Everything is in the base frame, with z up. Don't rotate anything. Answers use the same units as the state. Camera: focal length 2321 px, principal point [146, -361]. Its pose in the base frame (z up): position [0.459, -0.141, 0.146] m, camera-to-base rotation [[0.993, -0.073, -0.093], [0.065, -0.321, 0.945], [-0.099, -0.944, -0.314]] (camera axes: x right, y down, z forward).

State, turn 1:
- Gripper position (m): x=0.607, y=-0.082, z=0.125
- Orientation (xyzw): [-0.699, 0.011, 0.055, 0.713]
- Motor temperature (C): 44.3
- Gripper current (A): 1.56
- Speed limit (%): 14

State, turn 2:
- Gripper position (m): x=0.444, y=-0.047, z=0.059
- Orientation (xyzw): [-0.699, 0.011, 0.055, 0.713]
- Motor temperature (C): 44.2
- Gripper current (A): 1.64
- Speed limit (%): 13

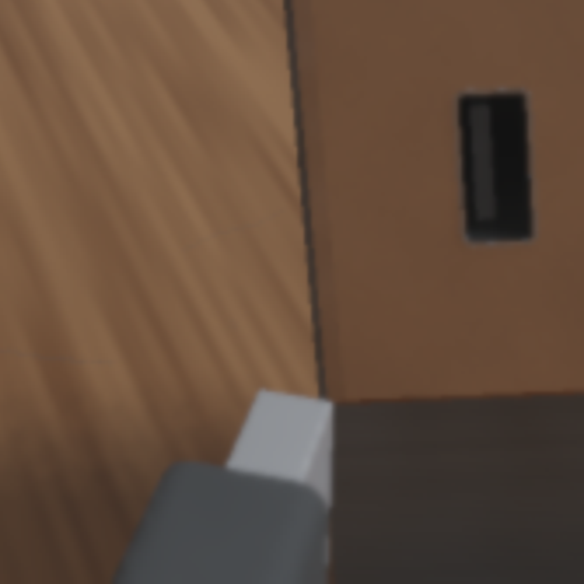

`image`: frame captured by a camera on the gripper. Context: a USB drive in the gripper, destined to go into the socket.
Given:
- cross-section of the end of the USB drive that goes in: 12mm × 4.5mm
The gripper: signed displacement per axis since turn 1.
x=-0.163, y=0.035, z=-0.066
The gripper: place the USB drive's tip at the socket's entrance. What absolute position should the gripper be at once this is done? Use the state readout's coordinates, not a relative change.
x=0.459, y=-0.011, z=0.057
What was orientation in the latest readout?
[-0.699, 0.011, 0.055, 0.713]
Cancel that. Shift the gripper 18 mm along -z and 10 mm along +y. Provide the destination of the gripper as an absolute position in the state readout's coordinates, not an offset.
x=0.444, y=-0.037, z=0.041
